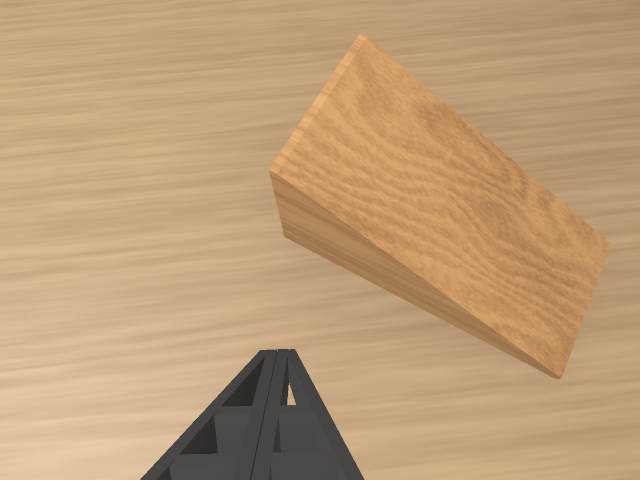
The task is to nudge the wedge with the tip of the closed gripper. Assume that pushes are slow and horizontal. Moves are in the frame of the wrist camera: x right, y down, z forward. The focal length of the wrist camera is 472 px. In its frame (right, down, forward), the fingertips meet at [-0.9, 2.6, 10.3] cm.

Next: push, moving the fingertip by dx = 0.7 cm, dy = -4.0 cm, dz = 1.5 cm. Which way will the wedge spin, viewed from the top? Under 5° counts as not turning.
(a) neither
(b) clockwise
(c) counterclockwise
b

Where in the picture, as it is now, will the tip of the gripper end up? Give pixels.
[311, 186]

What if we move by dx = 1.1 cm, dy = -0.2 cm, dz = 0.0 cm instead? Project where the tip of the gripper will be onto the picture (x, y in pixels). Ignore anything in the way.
[326, 349]

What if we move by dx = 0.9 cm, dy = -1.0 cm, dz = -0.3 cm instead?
[318, 318]

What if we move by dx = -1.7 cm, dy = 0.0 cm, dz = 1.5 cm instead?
[215, 346]

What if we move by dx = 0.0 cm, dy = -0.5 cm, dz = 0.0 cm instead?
[278, 337]

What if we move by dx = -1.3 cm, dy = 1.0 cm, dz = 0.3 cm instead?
[223, 403]
